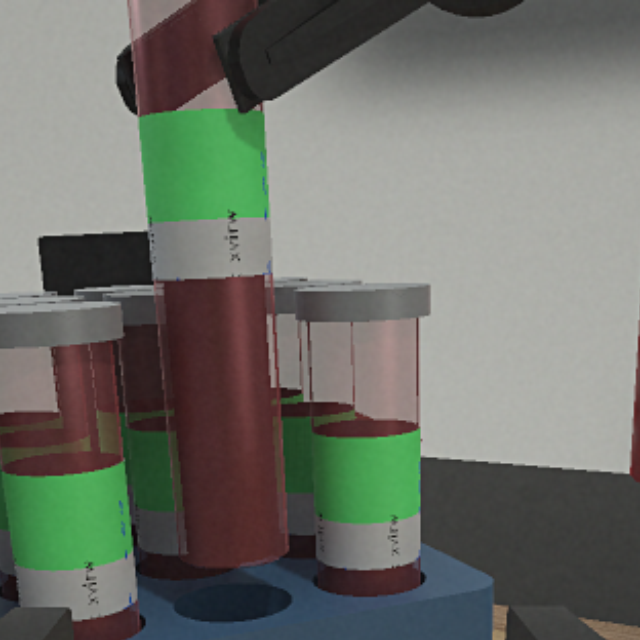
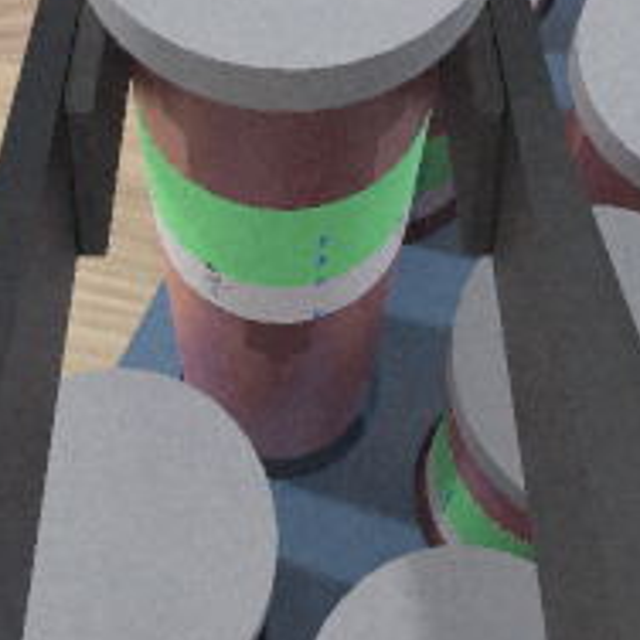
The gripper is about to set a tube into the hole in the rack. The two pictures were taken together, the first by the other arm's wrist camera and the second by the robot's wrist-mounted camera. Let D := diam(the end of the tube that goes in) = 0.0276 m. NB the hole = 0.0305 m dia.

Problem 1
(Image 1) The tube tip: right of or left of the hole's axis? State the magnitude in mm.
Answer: right, 1.1 mm
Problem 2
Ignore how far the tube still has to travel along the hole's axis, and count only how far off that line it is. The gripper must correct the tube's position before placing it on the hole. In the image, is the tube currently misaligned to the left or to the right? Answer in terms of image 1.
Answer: To the right
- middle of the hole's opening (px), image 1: x=233, y=601
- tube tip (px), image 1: x=234, y=555
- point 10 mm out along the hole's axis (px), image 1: x=230, y=564
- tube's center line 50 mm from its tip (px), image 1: x=218, y=351
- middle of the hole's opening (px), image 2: x=280, y=372
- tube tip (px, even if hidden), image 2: x=277, y=359
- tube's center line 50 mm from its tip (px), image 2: x=280, y=245
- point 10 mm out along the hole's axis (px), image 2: x=280, y=355
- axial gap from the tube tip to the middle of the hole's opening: 12.2 mm
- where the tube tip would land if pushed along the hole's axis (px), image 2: x=277, y=380
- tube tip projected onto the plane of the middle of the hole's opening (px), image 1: x=237, y=601
